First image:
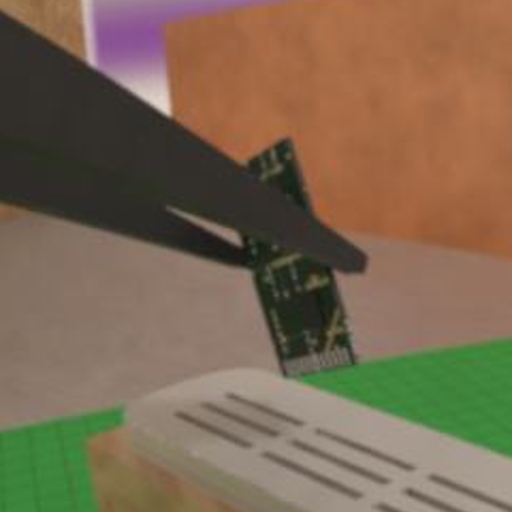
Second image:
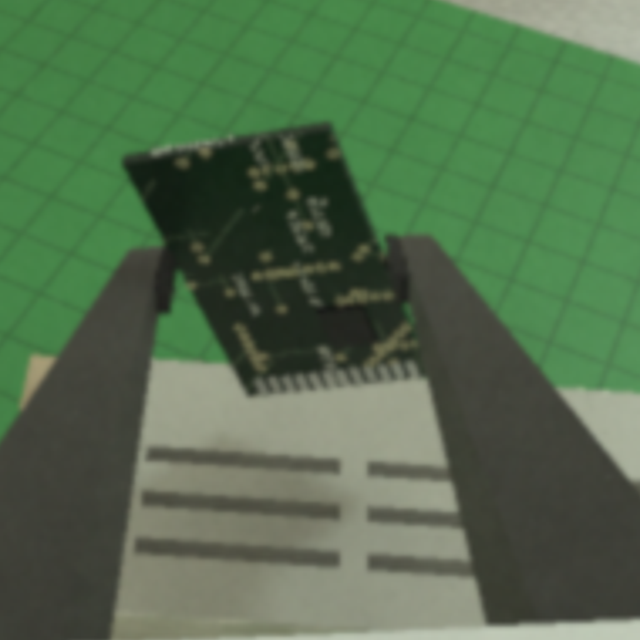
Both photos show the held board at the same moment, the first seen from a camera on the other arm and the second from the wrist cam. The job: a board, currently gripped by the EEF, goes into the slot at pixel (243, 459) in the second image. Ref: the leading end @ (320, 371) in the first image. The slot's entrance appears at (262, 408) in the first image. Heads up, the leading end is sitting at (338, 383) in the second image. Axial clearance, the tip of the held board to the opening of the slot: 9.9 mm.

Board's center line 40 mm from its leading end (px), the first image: (265, 196)
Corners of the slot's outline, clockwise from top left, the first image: (221, 395), (229, 392), (307, 423), (299, 426)
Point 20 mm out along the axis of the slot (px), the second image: (249, 373)
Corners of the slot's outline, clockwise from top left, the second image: (147, 445), (341, 459), (340, 474), (145, 460)
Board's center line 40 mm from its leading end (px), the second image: (247, 192)
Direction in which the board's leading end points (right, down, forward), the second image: [0.31, 0.73, 0.61]
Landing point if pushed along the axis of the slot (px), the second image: (332, 425)
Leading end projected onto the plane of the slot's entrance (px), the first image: (322, 413)
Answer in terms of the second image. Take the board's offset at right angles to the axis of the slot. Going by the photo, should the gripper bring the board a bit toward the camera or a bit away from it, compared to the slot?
A bit toward the camera, 7.5 mm.
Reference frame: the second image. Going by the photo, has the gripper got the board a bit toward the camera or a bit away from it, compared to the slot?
A bit away from the camera, 7.5 mm.
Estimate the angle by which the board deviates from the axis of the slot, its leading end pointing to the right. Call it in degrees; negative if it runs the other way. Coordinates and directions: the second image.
21
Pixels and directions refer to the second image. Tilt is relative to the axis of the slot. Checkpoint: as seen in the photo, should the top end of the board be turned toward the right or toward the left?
right
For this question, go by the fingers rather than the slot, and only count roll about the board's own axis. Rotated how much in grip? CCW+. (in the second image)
-8°
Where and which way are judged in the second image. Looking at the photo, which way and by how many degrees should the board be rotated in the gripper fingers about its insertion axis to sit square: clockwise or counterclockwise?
counterclockwise, 8°
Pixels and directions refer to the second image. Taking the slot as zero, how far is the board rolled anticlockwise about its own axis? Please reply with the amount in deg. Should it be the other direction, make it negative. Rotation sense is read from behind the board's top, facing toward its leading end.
-3
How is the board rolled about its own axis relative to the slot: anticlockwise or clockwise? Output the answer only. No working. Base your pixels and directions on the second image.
Clockwise
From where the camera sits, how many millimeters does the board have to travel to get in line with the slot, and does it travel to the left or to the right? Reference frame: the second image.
12.2 mm, to the left
